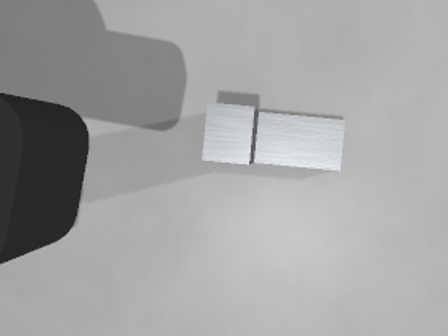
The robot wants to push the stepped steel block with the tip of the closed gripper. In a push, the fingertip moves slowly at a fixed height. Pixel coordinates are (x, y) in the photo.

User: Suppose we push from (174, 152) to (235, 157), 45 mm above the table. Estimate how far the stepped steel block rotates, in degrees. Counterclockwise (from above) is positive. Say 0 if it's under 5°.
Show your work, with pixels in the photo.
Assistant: In the photo, it goes mostly right.
The center of mass is at (257, 137).
The push's line passes below the center of mass.
Pushing right, below the center of mass, turns it counterclockwise.
Answer: 17
